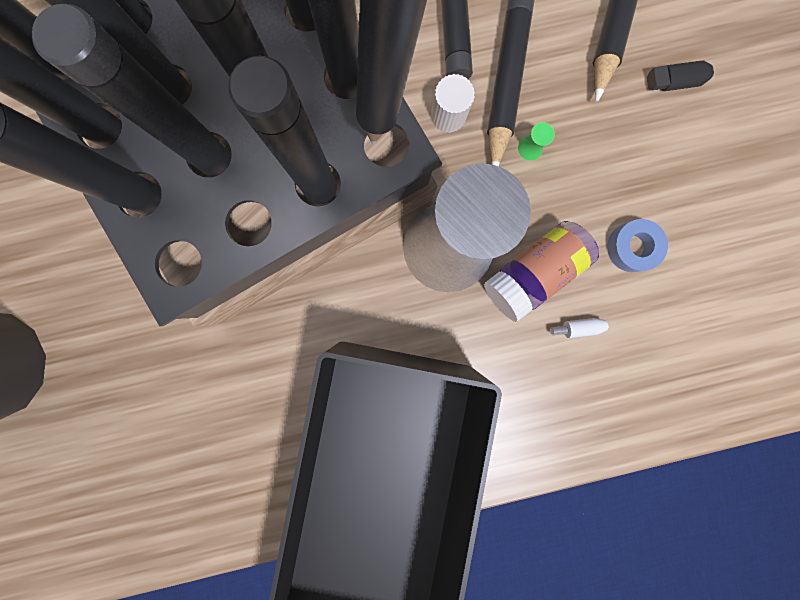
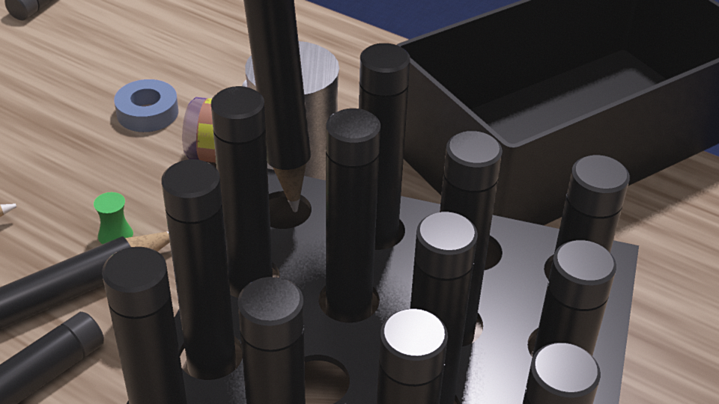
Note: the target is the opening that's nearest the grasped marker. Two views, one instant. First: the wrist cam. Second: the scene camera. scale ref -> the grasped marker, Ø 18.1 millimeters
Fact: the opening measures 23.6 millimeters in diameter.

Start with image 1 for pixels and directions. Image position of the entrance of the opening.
(386, 144)

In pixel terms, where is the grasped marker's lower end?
(372, 142)

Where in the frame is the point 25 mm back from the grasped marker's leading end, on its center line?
(376, 117)

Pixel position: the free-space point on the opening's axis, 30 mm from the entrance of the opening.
(385, 114)

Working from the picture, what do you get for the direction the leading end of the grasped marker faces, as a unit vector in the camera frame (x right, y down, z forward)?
[-0.12, 0.03, 0.99]

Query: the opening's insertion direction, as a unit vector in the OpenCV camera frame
[-0.01, 0.02, 1.00]

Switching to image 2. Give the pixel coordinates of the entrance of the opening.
(283, 209)

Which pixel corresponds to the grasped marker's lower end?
(295, 210)

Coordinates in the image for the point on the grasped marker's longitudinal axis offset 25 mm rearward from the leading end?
(289, 162)

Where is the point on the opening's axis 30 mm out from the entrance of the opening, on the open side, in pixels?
(281, 155)

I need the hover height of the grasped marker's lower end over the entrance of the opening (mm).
3.7

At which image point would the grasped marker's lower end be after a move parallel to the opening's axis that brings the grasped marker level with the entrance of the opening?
(295, 217)

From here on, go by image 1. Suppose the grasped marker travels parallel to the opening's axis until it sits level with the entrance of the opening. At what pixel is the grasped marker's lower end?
(373, 145)

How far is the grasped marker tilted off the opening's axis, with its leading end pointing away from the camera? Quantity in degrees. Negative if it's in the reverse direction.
0

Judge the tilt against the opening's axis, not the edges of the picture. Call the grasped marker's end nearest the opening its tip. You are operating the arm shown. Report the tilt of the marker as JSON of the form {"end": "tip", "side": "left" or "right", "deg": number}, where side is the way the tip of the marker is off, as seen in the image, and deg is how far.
{"end": "tip", "side": "left", "deg": 6}

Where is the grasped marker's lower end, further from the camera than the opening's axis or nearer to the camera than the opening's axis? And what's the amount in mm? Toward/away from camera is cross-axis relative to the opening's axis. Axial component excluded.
0.2 mm nearer

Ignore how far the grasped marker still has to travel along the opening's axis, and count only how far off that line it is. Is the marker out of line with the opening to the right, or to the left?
left

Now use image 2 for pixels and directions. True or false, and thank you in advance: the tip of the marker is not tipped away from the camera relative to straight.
True
